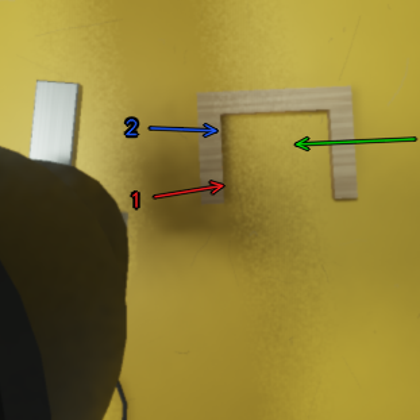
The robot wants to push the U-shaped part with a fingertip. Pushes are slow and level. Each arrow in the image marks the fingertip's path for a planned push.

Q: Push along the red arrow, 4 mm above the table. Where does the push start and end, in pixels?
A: From (154, 196) to (222, 185)

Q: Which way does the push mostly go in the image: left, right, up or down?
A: right

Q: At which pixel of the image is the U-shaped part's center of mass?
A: (275, 130)

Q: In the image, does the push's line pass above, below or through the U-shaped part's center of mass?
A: Below it

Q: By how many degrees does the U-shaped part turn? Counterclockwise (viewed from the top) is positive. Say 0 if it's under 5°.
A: 6
